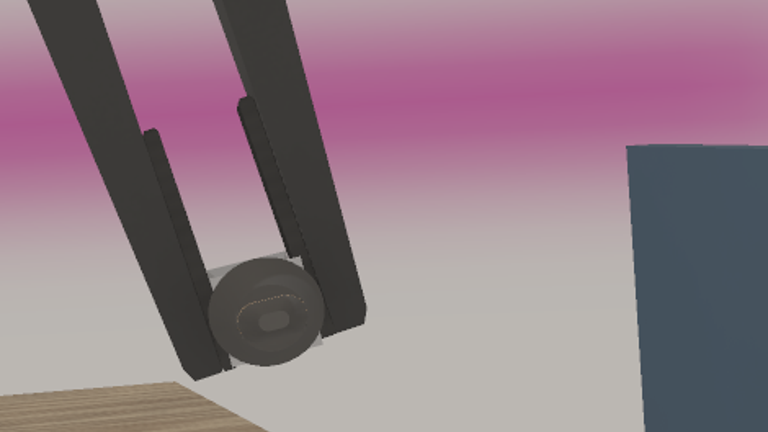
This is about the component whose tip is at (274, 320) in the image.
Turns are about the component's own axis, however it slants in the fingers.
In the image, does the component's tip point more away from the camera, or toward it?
toward

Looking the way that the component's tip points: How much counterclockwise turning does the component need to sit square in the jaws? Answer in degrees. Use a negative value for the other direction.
-4.6

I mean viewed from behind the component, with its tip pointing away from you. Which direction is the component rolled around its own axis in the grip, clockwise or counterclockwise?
counterclockwise

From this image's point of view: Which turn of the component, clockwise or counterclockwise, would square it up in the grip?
counterclockwise
